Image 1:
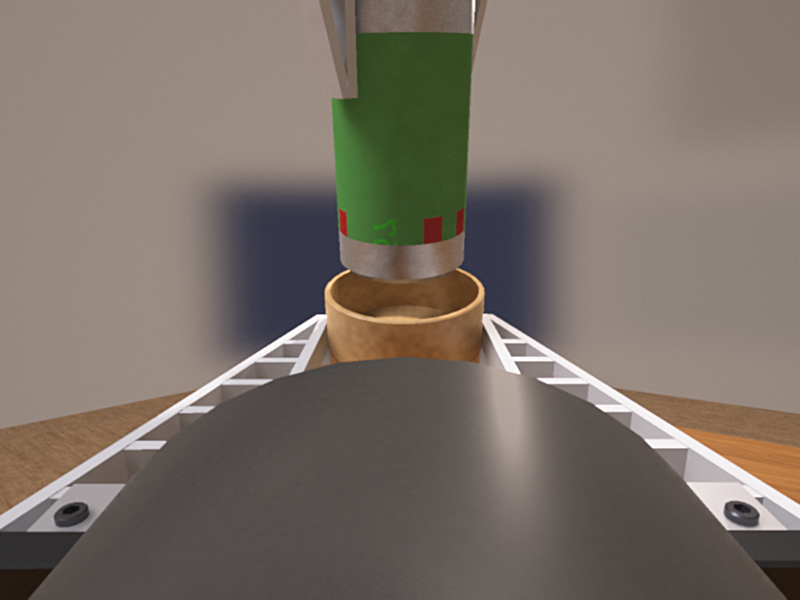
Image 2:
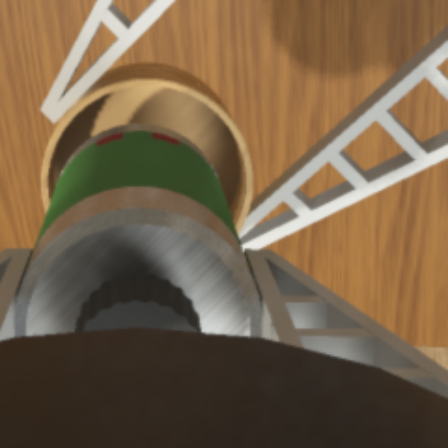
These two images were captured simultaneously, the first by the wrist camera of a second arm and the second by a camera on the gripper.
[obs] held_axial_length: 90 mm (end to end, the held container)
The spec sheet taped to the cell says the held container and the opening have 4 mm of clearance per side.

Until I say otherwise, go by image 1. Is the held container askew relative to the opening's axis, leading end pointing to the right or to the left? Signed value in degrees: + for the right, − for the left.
0
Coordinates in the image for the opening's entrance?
(404, 287)
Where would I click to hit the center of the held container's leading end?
(402, 262)
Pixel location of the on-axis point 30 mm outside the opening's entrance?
(404, 189)
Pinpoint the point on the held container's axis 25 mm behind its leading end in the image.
(401, 180)
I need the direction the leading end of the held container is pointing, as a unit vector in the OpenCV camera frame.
[0.01, 0.91, 0.42]
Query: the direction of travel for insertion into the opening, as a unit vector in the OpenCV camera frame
[0.01, 0.91, 0.42]
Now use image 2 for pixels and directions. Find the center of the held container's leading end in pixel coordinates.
(138, 204)
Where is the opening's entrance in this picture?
(147, 185)
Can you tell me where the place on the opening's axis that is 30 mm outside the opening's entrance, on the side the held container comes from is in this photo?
(148, 218)
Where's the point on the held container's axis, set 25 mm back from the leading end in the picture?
(138, 235)
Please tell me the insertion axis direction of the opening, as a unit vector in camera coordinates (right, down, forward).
[-0.01, -0.27, 0.96]
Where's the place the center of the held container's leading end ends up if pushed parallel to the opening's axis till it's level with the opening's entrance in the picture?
(138, 197)
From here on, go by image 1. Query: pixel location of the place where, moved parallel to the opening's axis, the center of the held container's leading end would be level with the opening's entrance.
(402, 283)
